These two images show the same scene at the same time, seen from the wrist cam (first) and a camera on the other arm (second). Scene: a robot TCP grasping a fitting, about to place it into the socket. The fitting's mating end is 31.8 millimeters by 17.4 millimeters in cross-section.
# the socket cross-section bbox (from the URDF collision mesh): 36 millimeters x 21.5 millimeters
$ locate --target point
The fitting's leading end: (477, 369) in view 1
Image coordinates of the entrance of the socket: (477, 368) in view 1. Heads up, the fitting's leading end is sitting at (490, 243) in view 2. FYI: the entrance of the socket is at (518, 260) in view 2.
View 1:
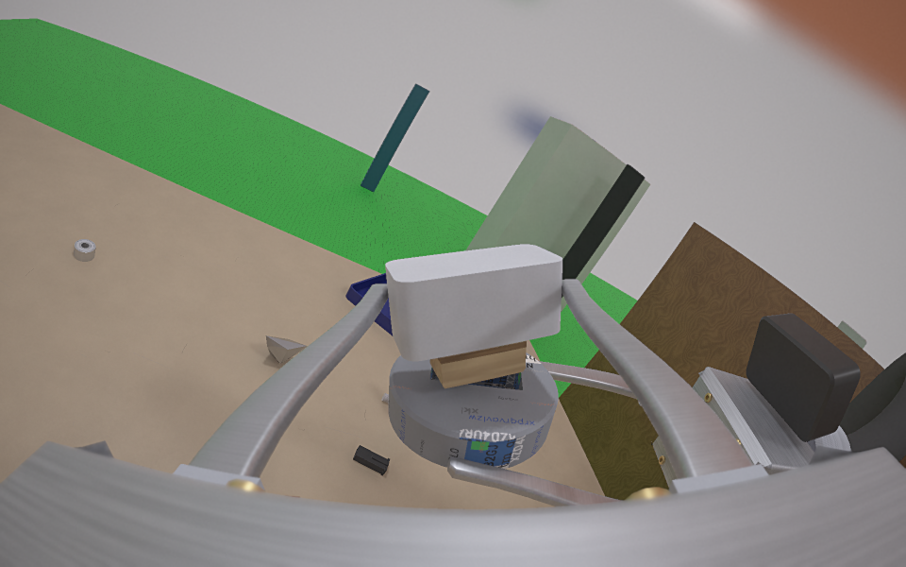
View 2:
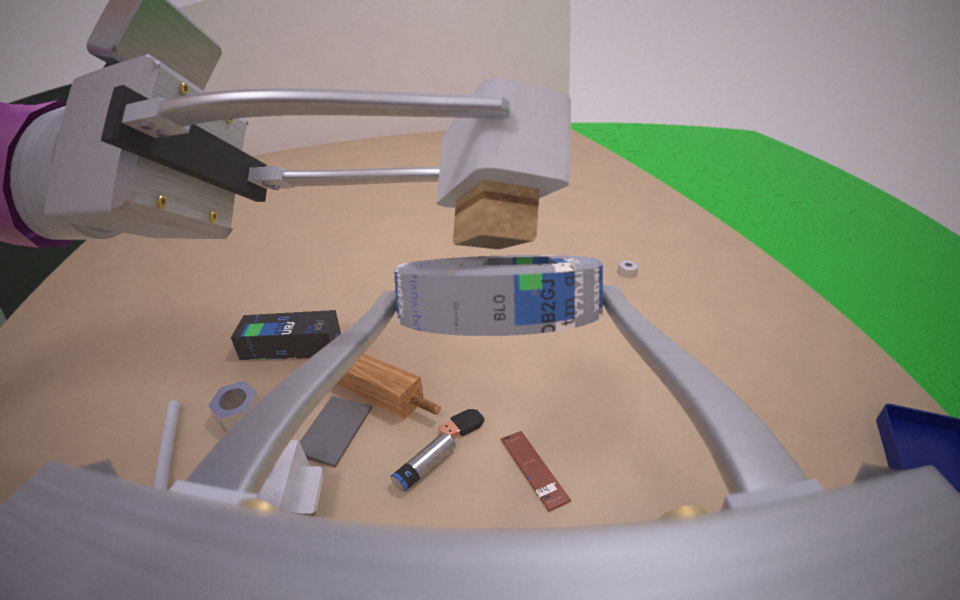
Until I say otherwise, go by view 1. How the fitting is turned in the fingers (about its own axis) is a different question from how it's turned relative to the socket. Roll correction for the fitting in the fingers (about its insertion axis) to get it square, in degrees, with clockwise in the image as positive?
21°
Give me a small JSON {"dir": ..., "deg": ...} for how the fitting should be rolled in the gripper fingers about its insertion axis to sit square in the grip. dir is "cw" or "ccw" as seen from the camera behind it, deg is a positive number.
{"dir": "cw", "deg": 21}
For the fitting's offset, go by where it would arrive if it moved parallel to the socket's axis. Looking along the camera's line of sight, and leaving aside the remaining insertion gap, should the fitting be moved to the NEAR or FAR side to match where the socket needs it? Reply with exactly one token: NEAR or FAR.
FAR
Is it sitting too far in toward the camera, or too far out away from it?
Too far in toward the camera
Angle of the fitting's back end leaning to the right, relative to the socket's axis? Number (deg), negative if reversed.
-10
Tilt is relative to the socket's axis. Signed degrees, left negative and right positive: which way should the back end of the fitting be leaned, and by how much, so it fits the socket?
+10°
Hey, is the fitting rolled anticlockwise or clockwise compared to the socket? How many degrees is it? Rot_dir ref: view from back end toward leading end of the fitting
Anticlockwise, 21 deg
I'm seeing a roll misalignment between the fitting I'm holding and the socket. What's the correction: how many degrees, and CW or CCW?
21° CW
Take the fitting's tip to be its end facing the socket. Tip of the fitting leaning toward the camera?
Yes
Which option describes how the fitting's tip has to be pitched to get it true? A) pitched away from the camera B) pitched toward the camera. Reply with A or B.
A
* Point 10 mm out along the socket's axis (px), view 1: (480, 348)
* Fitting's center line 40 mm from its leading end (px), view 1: (474, 267)
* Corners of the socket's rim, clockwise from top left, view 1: (435, 348), (519, 359), (523, 390), (429, 379)
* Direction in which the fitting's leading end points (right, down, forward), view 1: [0.05, 0.95, 0.32]
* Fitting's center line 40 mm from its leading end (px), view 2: (498, 125)
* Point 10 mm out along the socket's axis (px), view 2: (517, 229)
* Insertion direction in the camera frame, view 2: [0.04, 0.99, 0.16]
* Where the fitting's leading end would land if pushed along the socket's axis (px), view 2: (491, 261)
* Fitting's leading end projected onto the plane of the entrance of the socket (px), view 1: (475, 381)
